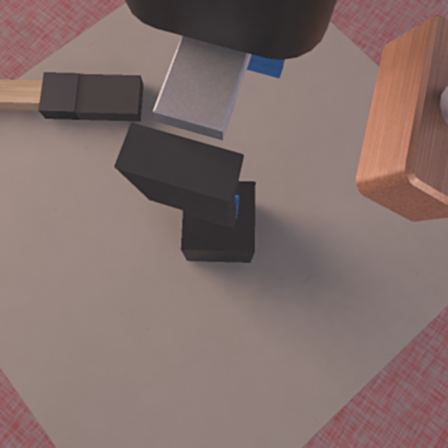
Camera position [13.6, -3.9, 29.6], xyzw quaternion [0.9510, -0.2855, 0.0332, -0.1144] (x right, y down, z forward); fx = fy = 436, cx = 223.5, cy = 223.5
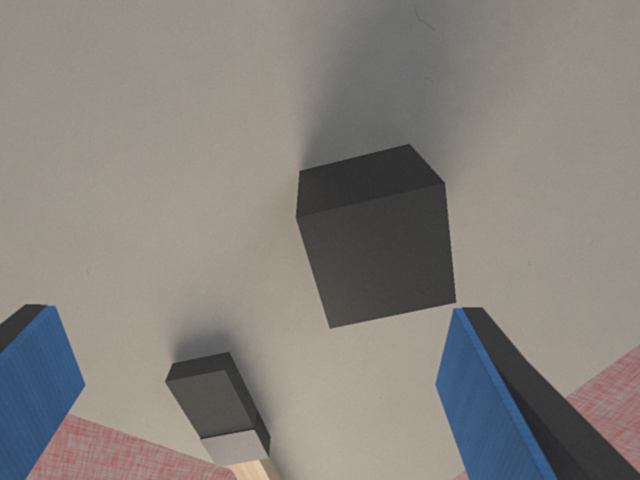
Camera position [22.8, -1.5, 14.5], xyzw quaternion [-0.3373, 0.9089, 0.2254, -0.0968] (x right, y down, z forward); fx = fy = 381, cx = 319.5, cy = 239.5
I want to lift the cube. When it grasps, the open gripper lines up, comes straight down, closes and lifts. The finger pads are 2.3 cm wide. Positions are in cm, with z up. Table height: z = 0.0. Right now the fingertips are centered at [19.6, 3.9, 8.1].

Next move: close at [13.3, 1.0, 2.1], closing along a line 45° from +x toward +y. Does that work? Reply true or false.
false
